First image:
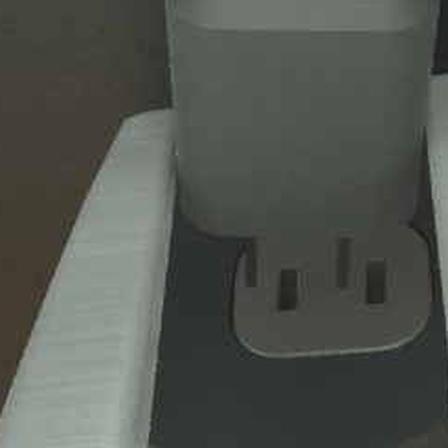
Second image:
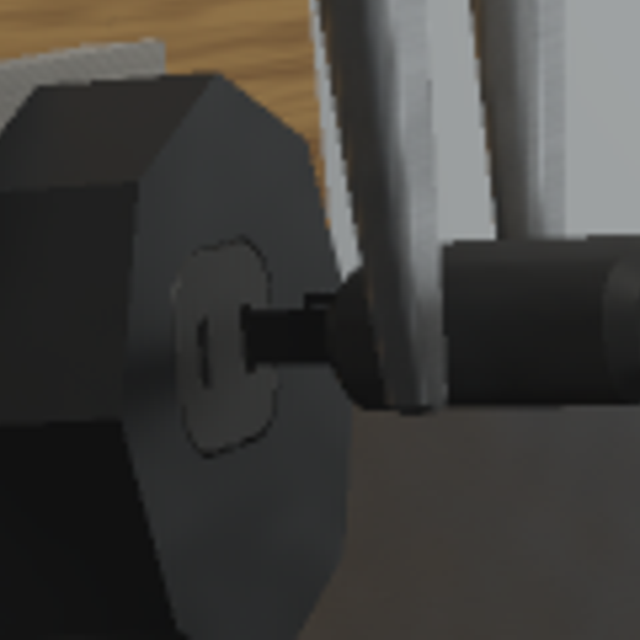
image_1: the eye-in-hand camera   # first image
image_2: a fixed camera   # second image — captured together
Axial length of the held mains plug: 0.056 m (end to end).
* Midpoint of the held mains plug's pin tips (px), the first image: (296, 271)
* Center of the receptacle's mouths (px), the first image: (331, 283)
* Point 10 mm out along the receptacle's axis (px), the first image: (320, 240)
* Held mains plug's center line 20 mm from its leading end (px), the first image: (298, 177)
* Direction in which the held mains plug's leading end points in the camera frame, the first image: [-0.02, 0.76, 0.65]
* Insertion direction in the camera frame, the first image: [0.16, 0.75, 0.64]
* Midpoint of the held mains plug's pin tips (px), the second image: (278, 328)
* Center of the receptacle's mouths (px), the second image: (226, 346)
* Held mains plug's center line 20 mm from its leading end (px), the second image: (423, 324)
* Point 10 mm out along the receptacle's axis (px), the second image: (305, 341)
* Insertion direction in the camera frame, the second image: [-0.94, 0.12, 0.32]
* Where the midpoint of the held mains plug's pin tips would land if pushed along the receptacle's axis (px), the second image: (239, 331)
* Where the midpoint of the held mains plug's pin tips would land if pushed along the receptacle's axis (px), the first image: (302, 293)
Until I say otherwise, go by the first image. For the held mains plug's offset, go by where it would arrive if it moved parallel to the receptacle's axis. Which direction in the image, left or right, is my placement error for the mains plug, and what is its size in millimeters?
Left, 4.3 mm
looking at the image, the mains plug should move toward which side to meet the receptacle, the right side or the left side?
the right side
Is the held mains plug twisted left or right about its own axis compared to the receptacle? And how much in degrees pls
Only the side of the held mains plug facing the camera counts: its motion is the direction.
2 degrees right
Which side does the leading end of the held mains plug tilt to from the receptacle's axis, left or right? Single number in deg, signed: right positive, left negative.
-10
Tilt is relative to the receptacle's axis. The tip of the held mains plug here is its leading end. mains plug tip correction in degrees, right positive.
10
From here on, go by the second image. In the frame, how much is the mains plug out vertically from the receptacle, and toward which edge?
1.7 mm, toward the top edge
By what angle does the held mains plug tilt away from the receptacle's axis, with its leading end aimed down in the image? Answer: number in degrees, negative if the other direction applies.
-1
